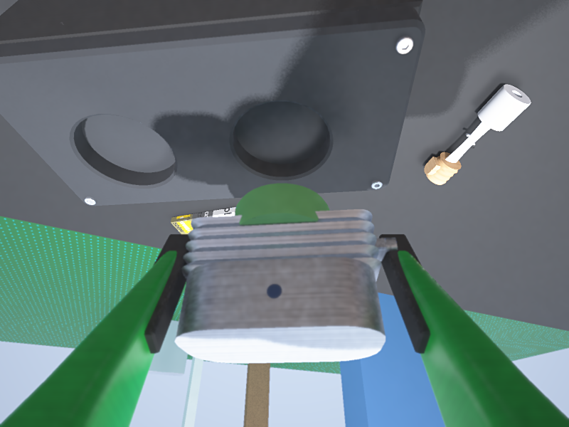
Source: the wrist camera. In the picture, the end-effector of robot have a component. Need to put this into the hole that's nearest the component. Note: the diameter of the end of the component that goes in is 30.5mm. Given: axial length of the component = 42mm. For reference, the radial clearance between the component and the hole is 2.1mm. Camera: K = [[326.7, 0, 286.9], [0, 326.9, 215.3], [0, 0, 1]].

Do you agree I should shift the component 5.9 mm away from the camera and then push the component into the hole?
No. That move goes the wrong way. Move the component 5.9 mm toward the camera. Then guide it straight in.

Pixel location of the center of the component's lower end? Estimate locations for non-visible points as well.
[282, 213]

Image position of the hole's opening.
[281, 145]

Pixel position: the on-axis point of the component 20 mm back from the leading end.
[281, 269]

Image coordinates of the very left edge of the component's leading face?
[237, 212]

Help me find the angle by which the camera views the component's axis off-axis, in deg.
53.2

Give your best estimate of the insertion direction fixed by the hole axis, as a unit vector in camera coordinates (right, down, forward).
[0.00, -0.81, 0.59]

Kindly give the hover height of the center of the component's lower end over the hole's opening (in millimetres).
25.6

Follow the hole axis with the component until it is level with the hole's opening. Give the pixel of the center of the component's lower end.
[283, 157]
